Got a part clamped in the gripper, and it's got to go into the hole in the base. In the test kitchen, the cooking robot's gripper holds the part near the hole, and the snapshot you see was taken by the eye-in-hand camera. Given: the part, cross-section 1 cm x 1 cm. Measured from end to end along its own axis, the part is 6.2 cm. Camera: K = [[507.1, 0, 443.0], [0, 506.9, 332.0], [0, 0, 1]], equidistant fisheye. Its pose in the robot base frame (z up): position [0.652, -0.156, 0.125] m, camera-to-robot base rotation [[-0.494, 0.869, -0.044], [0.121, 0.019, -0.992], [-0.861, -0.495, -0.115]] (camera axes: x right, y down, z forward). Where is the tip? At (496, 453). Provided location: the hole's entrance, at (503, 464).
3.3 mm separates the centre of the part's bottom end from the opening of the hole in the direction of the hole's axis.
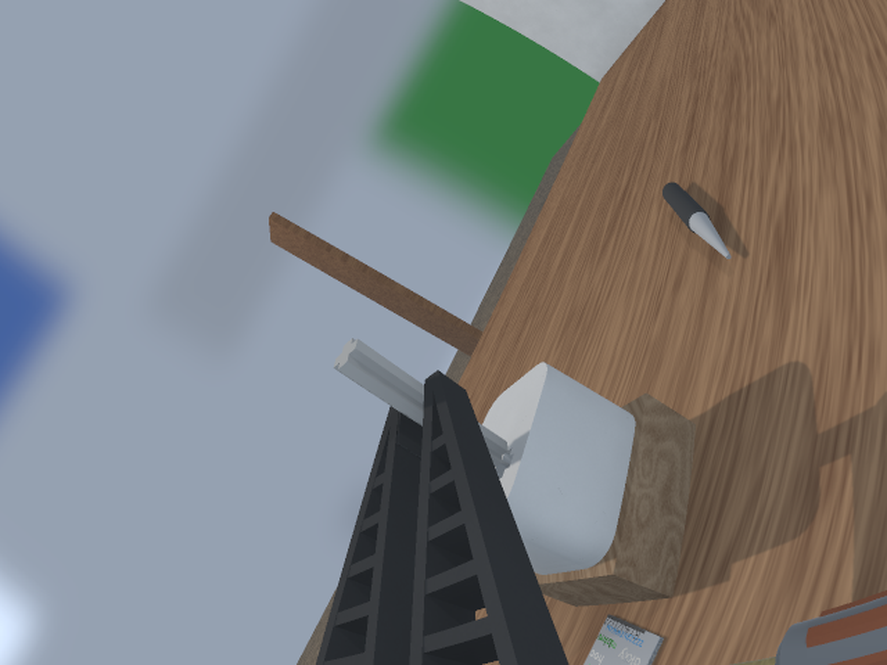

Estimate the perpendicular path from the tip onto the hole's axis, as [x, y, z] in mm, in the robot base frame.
[1.8, 2.5, 0.0]
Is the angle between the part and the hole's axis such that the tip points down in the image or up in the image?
Down
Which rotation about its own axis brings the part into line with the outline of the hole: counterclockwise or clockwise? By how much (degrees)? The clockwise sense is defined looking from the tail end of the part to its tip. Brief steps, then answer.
Across its tip, its midline runs from (484, 460) to (507, 446)
Matched to the hole, that would run from (485, 455) to (507, 451)
So it's rolled about 23° counterclockwise
=> 23 deg clockwise
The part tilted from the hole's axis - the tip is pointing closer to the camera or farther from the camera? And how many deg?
20 deg farther
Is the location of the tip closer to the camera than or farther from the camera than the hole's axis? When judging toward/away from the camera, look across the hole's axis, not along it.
Farther
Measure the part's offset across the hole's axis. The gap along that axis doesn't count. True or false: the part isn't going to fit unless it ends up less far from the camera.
True
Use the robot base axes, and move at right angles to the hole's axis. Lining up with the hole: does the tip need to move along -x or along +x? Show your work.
Move down in the image ≈ 2.1 mm, along [0.99, 0.13, 0.00]
Move farther from the camera ≈ -2.3 mm, along [0.13, -0.99, 0.00]
x: 2.1 × 0.99 + -2.3 × 0.13 = 1.8 mm
=> +x
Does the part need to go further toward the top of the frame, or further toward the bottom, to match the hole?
Further toward the bottom
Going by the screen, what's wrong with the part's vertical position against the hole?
It's high
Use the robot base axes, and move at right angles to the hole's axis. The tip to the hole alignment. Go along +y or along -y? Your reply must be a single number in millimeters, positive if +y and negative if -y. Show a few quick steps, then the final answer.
Move down in the image ≈ 2.1 mm, along [0.99, 0.13, 0.00]
Move farther from the camera ≈ -2.3 mm, along [0.13, -0.99, 0.00]
y: 2.1 × 0.13 + -2.3 × -0.99 = 2.6 mm
=> 2.6
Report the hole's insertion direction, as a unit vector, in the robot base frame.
[0.00, 0.00, -1.00]
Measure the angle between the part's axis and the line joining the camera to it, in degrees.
52
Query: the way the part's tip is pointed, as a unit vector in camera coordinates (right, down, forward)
[0.72, 0.55, 0.43]
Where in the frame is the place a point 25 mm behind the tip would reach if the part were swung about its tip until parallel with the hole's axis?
(430, 418)
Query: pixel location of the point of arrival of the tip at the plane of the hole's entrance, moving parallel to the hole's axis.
(504, 457)
